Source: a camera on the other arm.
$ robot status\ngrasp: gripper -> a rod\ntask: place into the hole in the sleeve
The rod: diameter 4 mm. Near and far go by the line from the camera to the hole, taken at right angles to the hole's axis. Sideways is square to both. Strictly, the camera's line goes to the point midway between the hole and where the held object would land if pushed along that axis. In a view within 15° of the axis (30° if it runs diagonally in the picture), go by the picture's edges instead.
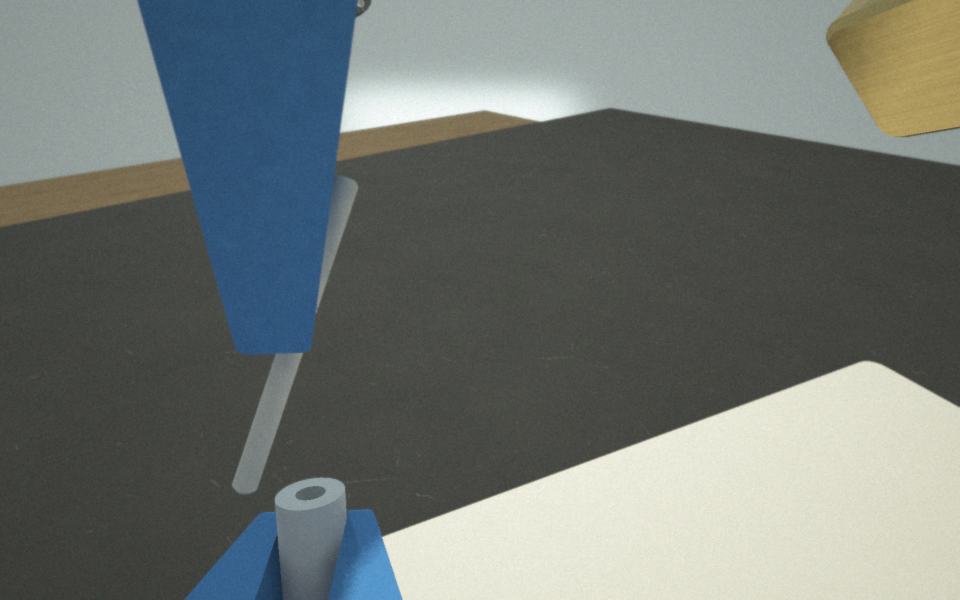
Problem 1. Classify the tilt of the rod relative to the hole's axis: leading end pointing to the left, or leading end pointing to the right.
left

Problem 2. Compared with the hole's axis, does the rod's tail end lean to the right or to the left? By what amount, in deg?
21° right

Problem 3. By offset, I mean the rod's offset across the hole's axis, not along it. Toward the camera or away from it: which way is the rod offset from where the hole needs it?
Toward

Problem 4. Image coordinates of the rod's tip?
(243, 490)

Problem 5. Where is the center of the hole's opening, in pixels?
(310, 493)

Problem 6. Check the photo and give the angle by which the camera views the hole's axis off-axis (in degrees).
64

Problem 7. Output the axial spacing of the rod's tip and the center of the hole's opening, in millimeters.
7.7

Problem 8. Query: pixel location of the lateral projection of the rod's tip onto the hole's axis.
(308, 456)

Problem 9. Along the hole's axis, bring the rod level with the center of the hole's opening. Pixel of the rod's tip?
(247, 532)

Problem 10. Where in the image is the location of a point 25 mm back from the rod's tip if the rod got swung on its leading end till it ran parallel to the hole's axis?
(231, 346)
